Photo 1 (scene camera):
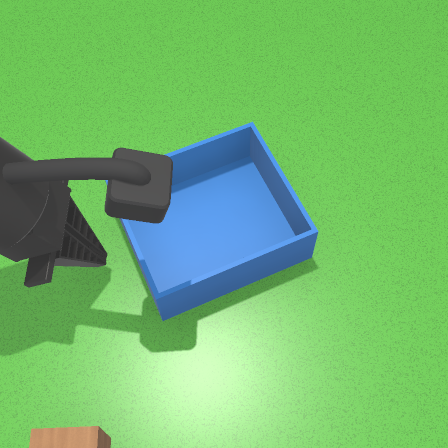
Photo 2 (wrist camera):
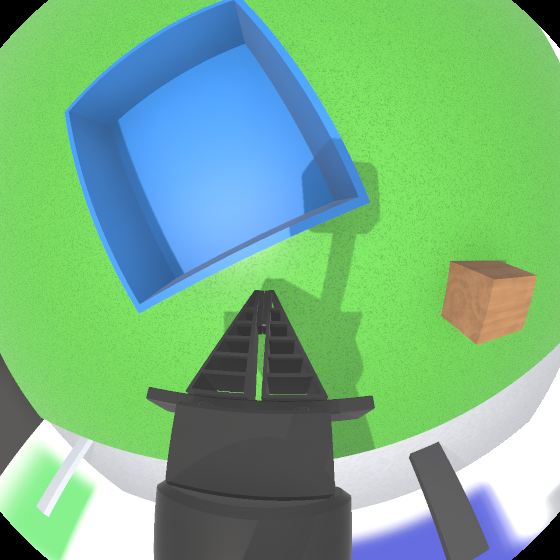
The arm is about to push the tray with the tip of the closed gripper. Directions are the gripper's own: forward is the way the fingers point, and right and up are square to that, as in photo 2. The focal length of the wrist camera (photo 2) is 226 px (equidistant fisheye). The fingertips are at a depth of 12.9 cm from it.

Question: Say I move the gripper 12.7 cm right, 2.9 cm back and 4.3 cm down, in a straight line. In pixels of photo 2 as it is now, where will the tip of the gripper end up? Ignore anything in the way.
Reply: (434, 358)

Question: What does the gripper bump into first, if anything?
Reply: Nothing

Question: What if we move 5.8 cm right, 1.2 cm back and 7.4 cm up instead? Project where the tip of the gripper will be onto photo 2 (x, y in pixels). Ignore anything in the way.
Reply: (415, 186)

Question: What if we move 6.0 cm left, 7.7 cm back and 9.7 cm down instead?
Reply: (195, 439)
